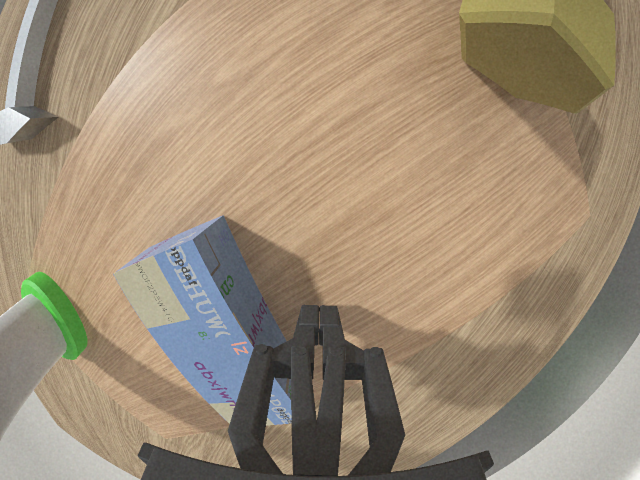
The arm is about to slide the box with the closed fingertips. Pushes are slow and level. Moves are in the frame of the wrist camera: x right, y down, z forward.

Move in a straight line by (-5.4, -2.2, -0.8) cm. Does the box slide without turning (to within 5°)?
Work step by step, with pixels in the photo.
The push goes from (319, 315) to (208, 271).
In the photo, it goes mostly left.
The center of mass is at (223, 342). Projected to the push's height, it's at (226, 335).
The push's line passes above the center of mass.
Pushing left, above the center of mass, turns it counterclockwise.
Answer: No.

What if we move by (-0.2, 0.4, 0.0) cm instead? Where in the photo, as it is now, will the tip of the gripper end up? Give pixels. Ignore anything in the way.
(316, 322)

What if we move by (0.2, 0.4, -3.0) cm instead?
(323, 346)

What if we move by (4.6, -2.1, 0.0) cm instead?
(409, 273)

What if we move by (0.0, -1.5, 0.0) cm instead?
(319, 286)
